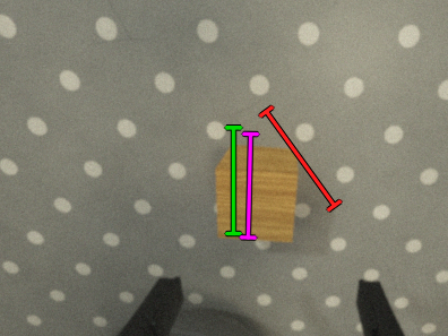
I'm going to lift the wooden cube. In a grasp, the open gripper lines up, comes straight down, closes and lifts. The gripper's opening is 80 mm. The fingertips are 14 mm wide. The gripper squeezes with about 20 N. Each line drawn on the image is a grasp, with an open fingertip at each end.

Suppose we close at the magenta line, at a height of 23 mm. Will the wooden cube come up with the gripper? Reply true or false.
true
